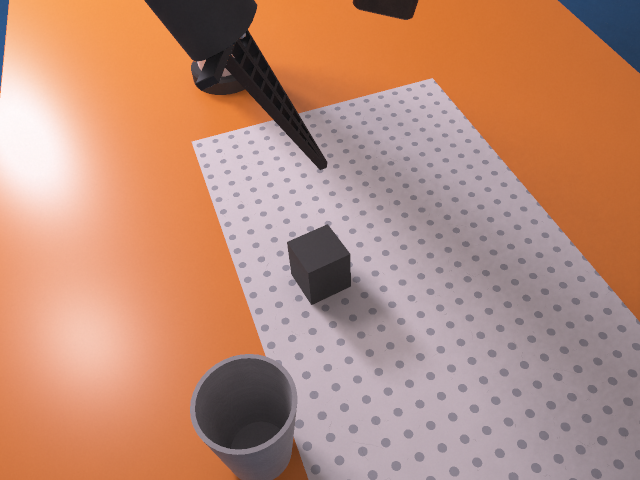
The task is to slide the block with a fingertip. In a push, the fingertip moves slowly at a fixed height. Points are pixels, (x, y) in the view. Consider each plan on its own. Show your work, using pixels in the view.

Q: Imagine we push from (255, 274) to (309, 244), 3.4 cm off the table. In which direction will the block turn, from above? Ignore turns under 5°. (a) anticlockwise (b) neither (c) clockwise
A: Center of mass: (319, 264)
Looking along the push, its line passes 2.0 cm left of the center of mass.
Pushing on the left turns it clockwise.
Answer: c

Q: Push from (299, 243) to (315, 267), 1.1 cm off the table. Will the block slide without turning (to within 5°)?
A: Center of mass: (319, 264)
The line of the push goes through the center of mass.
That leaves almost no lever to turn it.
Answer: Yes

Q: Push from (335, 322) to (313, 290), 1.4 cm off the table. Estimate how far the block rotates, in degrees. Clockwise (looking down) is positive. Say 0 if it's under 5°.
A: Center of mass: (319, 264)
Looking along the push, its line passes 1.6 cm left of the center of mass.
Pushing on the left turns it clockwise.
Answer: 26

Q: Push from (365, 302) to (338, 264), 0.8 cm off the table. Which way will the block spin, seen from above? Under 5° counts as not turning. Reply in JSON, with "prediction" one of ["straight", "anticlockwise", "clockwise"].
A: Center of mass: (319, 264)
Looking along the push, its line passes 2.2 cm right of the center of mass.
Pushing on the right turns it counterclockwise.
Answer: {"prediction": "anticlockwise"}

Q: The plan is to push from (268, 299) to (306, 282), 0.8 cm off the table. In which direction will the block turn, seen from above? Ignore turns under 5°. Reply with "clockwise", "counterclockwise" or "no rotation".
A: Center of mass: (319, 264)
The line of the push goes through the center of mass.
That leaves almost no lever to turn it.
Answer: no rotation
